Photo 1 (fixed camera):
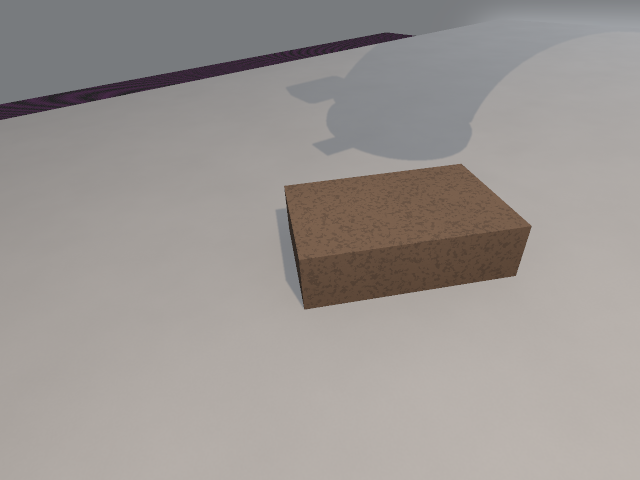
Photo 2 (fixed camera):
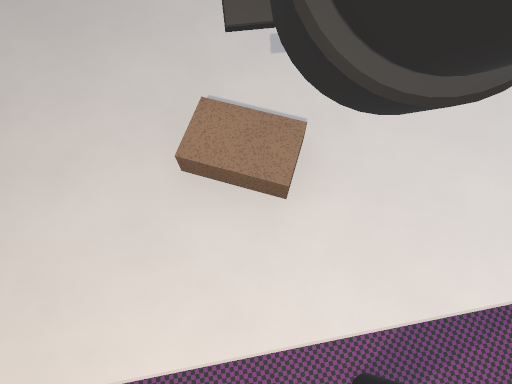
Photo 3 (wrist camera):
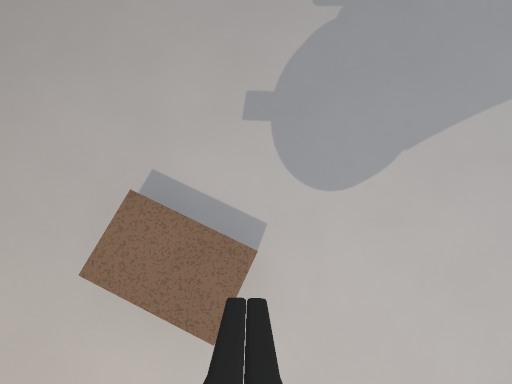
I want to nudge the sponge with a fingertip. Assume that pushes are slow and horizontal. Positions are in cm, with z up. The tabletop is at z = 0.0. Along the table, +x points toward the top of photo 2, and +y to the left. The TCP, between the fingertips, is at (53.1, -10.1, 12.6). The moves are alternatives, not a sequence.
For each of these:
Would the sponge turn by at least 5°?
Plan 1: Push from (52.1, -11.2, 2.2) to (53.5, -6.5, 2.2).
No.
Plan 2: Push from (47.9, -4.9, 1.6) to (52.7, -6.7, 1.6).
Yes.
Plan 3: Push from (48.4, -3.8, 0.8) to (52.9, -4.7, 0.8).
No.
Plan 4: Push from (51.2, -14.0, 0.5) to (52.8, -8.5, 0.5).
No.
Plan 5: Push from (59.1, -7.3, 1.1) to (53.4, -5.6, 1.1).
Yes.
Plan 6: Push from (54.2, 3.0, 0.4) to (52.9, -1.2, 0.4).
Yes.
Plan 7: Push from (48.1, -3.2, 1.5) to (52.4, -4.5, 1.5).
No.
